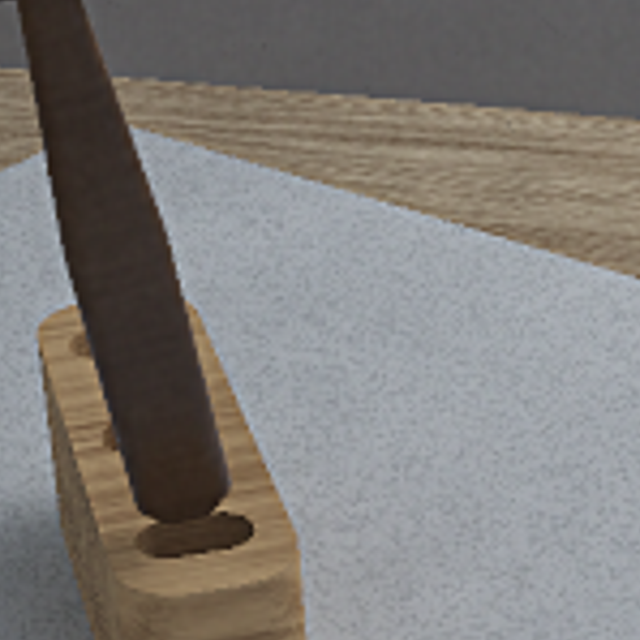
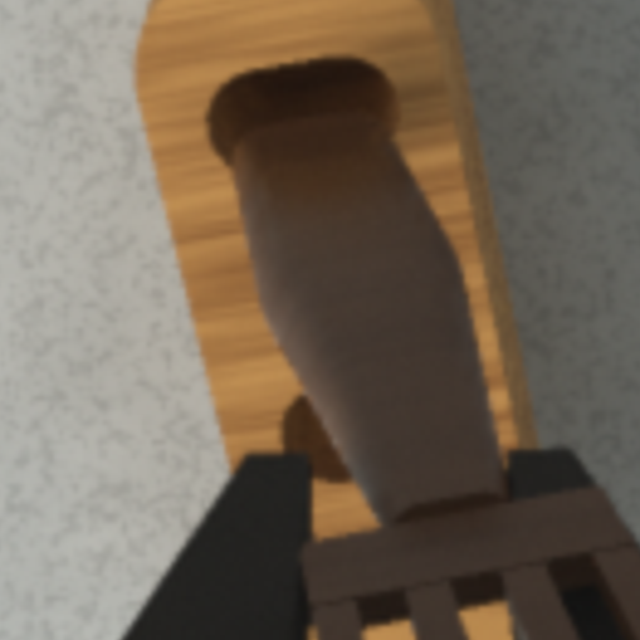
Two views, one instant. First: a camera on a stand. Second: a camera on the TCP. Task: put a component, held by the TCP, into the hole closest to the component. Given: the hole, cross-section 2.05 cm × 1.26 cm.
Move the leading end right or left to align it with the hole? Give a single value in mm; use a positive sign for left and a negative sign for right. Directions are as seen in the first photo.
-0.7
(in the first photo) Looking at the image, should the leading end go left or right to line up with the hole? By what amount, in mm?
Right, 0.7 mm
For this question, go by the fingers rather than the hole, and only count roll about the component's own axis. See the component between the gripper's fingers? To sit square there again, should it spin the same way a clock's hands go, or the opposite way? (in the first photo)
It should spin the same way as a clock's hands, by 8°.
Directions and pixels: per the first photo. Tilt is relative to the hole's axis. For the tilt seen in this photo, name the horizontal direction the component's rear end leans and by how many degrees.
Left, 7°
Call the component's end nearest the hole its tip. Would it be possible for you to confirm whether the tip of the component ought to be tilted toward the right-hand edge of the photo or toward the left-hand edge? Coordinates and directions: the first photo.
It ought to be tilted toward the left-hand edge.
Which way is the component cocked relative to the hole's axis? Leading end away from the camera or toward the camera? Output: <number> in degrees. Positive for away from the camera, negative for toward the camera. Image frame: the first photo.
11
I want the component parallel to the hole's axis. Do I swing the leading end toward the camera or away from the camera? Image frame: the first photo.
Toward
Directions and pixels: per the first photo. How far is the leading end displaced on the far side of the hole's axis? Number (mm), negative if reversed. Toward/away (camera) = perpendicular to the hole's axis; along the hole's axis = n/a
2.3
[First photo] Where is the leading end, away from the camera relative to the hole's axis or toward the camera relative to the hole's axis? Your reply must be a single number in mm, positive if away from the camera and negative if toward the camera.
2.3
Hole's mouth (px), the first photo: (194, 535)
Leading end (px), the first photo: (188, 510)
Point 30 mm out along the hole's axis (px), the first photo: (179, 381)
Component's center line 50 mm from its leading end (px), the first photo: (126, 284)
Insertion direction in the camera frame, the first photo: [0.12, 0.87, 0.47]
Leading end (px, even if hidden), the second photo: (310, 151)
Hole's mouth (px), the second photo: (302, 118)
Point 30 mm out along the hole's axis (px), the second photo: (289, 237)
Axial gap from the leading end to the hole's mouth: 3.6 mm
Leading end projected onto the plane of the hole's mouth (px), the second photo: (311, 138)
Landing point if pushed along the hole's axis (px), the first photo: (189, 528)
